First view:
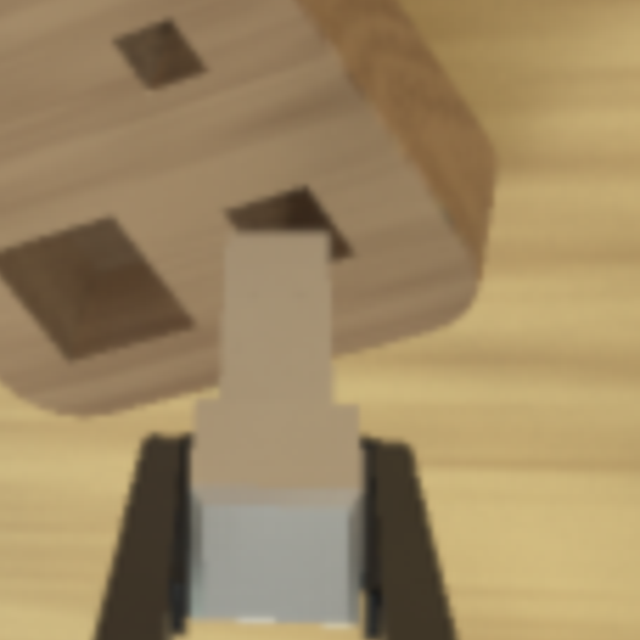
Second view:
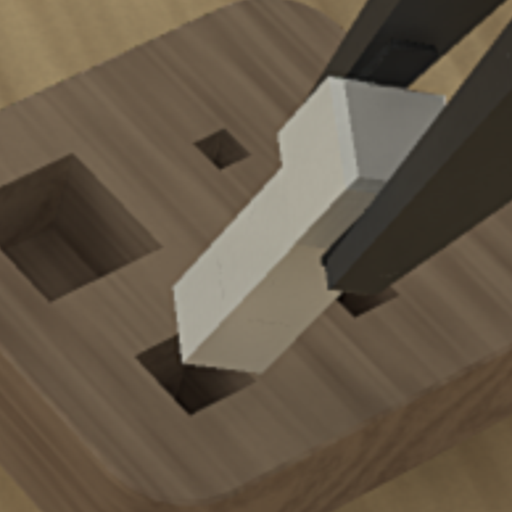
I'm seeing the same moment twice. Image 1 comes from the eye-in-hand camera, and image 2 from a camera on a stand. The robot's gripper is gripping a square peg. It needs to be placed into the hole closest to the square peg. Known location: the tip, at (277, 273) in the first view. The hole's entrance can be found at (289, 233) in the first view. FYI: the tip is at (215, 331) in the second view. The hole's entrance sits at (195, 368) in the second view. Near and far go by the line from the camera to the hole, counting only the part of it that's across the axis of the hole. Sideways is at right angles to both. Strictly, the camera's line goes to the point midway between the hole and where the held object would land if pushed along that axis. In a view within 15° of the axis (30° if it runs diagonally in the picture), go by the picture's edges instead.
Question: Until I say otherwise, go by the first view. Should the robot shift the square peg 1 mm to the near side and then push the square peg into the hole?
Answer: Not yet. That move goes the wrong way. Swing the square peg's rear end 8 deg left and 14 deg to the far side, pivoting on its tip. Turn it 30 deg counterclockwise, as seen from its rear end. Shift the square peg 1 mm to the far side. Then slide it straight in.
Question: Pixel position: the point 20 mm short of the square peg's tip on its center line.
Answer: (276, 403)
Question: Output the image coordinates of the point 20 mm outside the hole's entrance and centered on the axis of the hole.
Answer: (250, 389)
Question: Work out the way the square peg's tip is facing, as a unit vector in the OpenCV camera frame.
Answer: [0.08, -0.40, 0.91]
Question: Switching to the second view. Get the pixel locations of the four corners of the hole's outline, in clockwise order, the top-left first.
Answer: (133, 356), (201, 322), (257, 381), (189, 416)
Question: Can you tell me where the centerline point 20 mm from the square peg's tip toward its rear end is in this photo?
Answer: (303, 239)
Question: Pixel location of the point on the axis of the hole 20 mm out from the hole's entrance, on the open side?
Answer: (236, 249)
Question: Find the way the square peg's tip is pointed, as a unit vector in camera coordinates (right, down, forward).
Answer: [-0.30, 0.45, 0.84]
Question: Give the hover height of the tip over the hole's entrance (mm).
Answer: 6
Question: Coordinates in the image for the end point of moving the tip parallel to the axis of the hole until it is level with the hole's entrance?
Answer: (203, 368)
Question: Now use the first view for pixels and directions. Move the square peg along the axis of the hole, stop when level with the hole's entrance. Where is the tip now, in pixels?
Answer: (288, 226)
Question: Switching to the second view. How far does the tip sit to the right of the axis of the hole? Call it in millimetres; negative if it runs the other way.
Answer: 1
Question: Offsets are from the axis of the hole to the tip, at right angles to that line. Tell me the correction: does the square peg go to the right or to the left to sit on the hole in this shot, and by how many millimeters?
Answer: To the left, 1 millimeter
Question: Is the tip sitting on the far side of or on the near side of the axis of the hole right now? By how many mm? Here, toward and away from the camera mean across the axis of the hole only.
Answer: 0 mm
